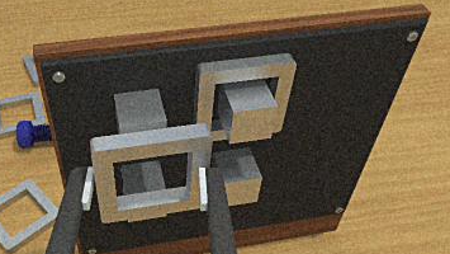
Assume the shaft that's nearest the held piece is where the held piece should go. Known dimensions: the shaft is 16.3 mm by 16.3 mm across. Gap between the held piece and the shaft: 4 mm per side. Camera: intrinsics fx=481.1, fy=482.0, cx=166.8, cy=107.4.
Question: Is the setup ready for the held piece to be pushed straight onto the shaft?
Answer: Yes. It's lined up and straight, so guide it straight on.
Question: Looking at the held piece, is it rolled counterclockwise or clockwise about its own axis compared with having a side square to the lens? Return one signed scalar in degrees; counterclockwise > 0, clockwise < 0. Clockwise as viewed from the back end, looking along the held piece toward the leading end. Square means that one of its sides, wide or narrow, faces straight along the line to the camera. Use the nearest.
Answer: -7
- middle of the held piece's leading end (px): (150,168)
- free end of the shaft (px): (144,140)
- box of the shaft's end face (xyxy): [119, 120, 166, 159]
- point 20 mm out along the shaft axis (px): (153,185)
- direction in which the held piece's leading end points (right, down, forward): [-0.19, -0.67, 0.72]
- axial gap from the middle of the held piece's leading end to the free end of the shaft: 15 mm
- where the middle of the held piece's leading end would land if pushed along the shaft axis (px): (143,135)
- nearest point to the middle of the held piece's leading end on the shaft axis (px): (151,173)
